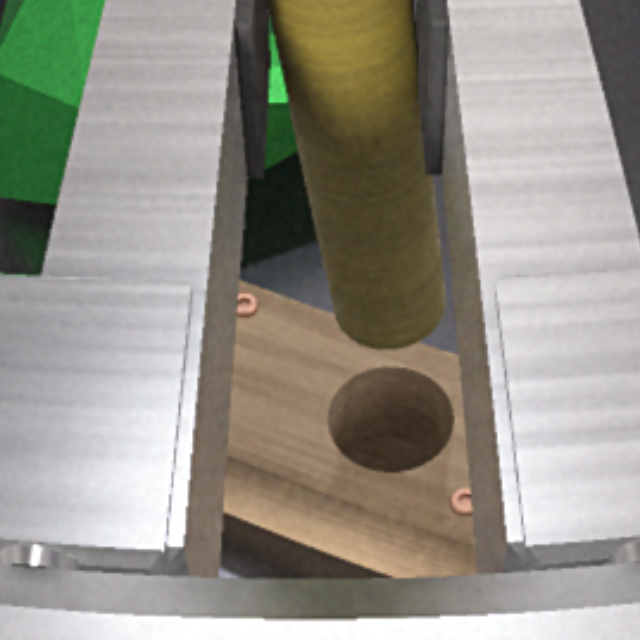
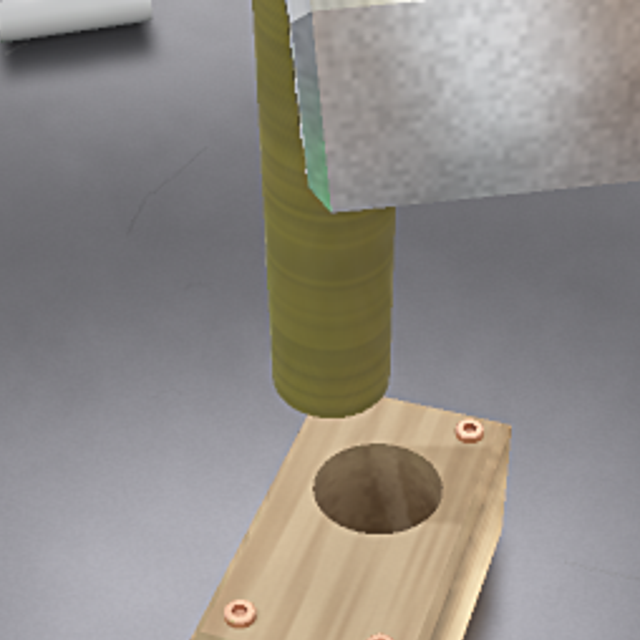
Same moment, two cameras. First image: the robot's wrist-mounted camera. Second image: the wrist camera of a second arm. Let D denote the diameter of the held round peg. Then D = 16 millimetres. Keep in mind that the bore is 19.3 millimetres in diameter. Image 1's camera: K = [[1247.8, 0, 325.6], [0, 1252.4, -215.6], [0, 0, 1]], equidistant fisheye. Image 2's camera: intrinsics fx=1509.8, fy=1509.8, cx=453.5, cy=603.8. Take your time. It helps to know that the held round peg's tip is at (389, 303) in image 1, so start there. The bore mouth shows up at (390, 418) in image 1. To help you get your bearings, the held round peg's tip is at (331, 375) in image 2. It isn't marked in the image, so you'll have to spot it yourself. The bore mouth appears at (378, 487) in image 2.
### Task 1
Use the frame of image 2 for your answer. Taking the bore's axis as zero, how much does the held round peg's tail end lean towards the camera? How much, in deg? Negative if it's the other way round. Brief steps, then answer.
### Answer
If it were straight, the held round peg would be seen about 50° from end-on
It's seen about 44° from end-on
Its tail end leans 50 - 44 = 6° nearer to the camera, so its bottom points further from the camera
Answer: 6
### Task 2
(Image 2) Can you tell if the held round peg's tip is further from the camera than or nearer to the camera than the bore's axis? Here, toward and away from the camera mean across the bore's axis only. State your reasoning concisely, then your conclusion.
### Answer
Image 2: bottom at (331, 375), bore at (378, 487)
Image 1: bottom at (389, 303), bore at (390, 418)
Let g be the gap along the axis, d the offset away from image 2's camera, and s the offset to the right in image 2
s ≈ -6.5 mm
In image 2 it looks 15.2 mm out along the axis: 0.72 g + 0.7 d + 0.01 s = 15.2
In image 1 it looks -0.6 mm across the axis (right is positive): 1.0 d - 0.04 s = -0.6
Solving: g = 22.0 mm, d = -0.9 mm
Answer: nearer
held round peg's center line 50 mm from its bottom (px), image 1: (349, 57)
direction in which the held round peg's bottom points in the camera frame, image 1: [0.13, 0.84, 0.52]
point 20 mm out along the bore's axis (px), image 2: (379, 384)
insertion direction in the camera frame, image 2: [-0.04, 0.66, 0.75]
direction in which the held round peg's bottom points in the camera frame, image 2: [-0.06, 0.58, 0.81]
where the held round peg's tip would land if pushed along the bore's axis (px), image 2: (333, 492)
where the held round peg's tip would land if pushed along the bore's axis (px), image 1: (387, 382)
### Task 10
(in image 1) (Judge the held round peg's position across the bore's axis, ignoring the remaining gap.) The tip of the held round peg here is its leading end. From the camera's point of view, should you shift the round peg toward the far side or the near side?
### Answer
The near side
